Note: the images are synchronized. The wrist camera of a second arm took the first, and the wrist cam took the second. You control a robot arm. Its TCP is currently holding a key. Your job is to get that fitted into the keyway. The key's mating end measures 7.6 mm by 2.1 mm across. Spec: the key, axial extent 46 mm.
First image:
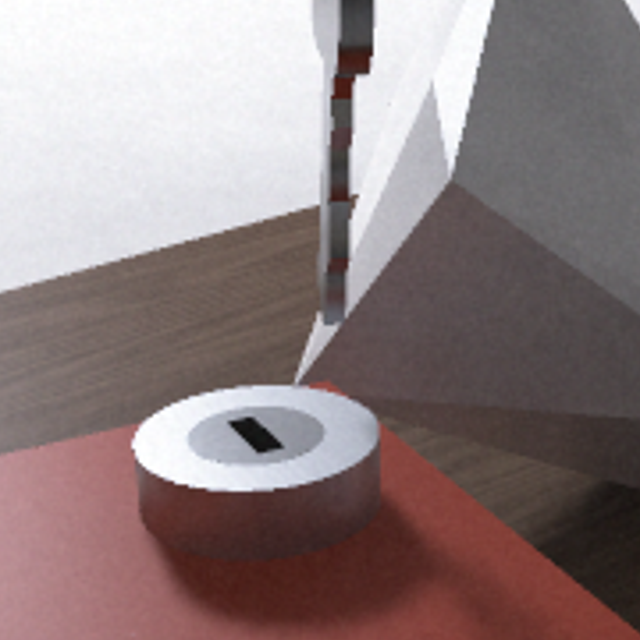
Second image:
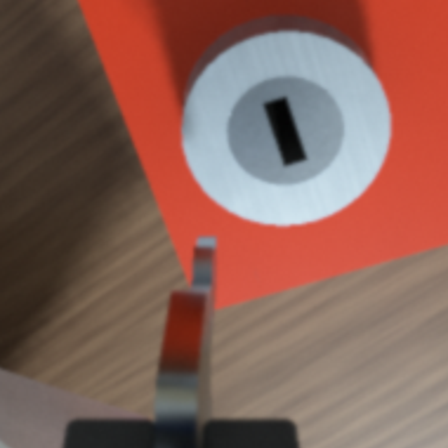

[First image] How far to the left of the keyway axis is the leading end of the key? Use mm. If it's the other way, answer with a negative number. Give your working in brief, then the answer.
Leading end at (332, 320), keyway at (255, 435)
Gap along the axis ≈ 6.9 mm
Pushed straight in, it lands at (334, 381)
Its miss has a component of 81.4 px to the right
Scale that way ≈ 9.92 px/mm
Offset = 81.4 / 9.92 = 8.2 mm
=> -8.2

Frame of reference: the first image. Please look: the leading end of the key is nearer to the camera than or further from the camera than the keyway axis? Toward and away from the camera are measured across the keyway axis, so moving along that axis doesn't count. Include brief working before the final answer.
The first image: leading end at (332, 320), keyway at (255, 435)
The second image: leading end at (208, 245), keyway at (285, 131)
Let g be the gap along the axis, d the offset away from the first image's camera, and s the offset to the right in the first image
s ≈ 8.2 mm
In the first image it looks 11.2 mm out along the axis: 0.91 g + 0.42 d - 0.01 s = 11.2
In the second image it looks 11.1 mm out along the axis: 0.36 g + 0.9 d - 0.26 s = 11.1
Solving: g = 6.9 mm, d = 11.9 mm
=> Further

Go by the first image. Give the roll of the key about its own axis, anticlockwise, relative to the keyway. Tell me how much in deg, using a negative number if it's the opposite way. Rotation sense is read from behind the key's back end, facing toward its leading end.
-17

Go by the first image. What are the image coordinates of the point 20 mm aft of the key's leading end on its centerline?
(337, 125)

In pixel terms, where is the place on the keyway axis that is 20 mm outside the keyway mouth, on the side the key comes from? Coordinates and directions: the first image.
(244, 240)

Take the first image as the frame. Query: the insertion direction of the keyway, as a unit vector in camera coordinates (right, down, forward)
[0.10, 0.86, 0.50]

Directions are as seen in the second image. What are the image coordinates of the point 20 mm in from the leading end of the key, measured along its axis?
(198, 333)

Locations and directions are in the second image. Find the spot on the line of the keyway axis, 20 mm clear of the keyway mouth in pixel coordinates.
(299, 203)

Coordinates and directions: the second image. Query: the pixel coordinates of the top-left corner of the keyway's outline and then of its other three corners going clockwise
(262, 103), (286, 95), (307, 159), (284, 166)

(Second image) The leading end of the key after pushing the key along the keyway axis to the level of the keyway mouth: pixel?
(207, 219)

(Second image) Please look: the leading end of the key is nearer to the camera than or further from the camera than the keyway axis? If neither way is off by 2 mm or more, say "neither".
Further

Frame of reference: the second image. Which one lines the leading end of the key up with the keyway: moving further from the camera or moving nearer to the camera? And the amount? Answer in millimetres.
Nearer, 10.5 mm
